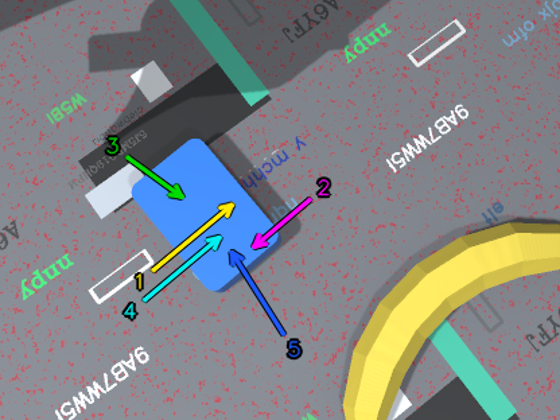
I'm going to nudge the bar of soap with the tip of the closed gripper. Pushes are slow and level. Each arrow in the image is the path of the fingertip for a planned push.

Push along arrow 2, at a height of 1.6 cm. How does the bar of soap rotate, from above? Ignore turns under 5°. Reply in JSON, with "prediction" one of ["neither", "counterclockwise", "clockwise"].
{"prediction": "clockwise"}
